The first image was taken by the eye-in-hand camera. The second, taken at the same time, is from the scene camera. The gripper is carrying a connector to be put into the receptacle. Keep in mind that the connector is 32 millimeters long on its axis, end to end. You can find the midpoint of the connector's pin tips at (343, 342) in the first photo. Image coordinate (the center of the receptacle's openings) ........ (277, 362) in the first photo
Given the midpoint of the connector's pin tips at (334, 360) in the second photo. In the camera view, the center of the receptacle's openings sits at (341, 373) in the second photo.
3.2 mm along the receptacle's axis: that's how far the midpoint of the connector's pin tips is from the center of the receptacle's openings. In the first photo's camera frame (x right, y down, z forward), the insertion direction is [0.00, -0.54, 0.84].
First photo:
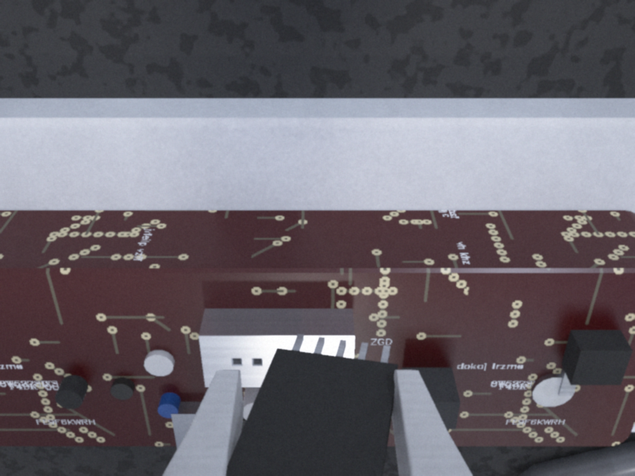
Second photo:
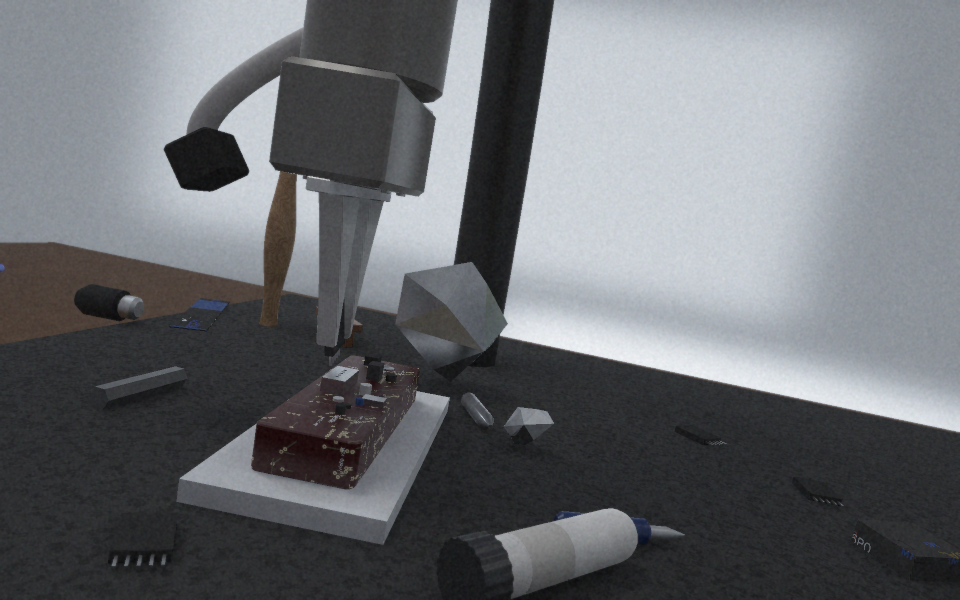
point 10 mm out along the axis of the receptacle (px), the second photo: (344, 354)
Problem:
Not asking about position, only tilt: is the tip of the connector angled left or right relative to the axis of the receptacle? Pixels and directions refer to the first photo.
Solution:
right
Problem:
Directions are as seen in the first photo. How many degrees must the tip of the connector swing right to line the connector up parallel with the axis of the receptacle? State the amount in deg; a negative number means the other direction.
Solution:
-12
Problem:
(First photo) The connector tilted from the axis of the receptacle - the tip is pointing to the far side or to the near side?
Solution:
far side
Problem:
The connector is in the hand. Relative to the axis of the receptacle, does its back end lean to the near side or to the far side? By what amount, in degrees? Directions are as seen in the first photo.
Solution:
near side, 4°
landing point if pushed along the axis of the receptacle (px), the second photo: (333, 366)
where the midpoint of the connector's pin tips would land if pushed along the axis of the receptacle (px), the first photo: (342, 329)
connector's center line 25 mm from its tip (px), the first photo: (310, 459)
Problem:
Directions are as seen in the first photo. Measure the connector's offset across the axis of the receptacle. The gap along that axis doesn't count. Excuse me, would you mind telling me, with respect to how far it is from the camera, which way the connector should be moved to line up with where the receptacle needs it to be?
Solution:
Farther from the camera
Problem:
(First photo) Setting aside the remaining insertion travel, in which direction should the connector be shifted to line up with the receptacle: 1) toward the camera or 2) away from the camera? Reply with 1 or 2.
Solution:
2
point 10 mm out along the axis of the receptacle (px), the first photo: (274, 406)
